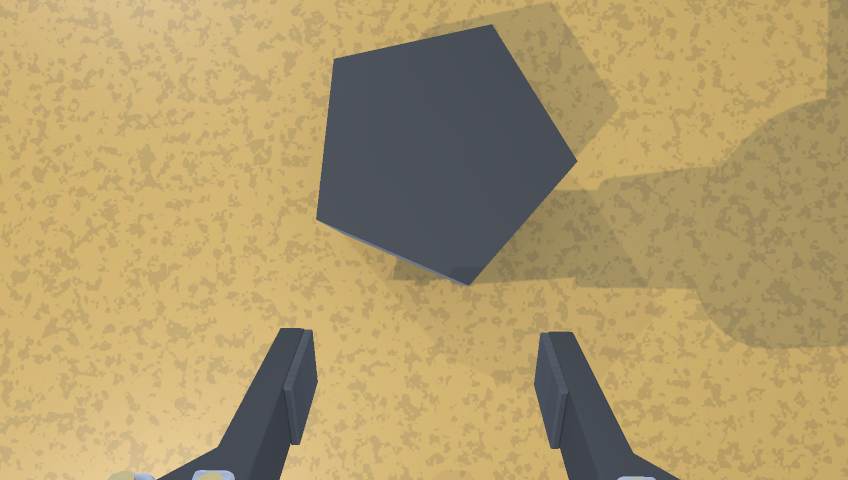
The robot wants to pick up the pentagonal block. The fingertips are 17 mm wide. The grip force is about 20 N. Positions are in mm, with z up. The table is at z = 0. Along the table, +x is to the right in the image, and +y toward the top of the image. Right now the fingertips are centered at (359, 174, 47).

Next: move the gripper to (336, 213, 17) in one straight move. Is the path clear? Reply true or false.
false

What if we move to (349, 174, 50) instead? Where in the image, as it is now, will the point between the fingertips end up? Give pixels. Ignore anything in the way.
(386, 358)

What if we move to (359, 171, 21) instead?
(426, 352)

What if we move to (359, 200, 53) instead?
(425, 255)

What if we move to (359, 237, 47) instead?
(425, 120)

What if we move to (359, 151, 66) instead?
(425, 474)

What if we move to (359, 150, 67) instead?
(425, 479)
